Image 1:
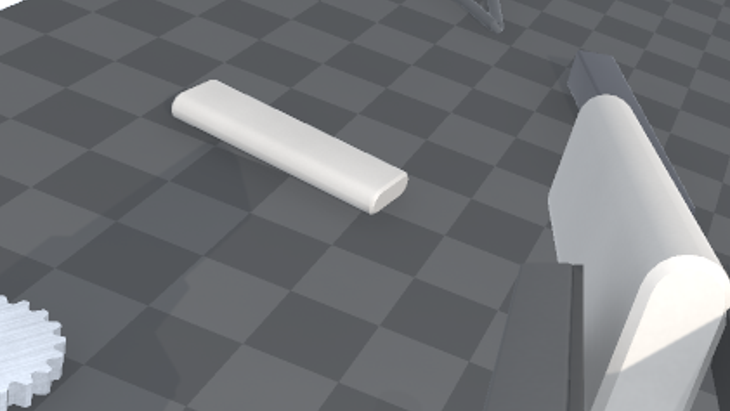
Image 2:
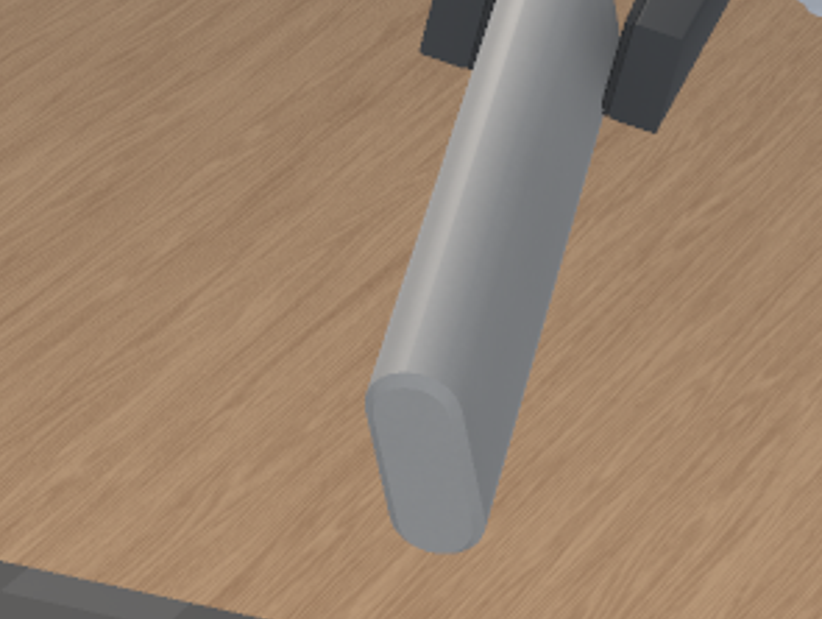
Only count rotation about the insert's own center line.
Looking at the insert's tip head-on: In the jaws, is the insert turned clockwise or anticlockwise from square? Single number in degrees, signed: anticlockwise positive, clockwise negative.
+20
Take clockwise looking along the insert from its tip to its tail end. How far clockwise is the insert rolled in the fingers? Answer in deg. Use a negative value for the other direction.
-20
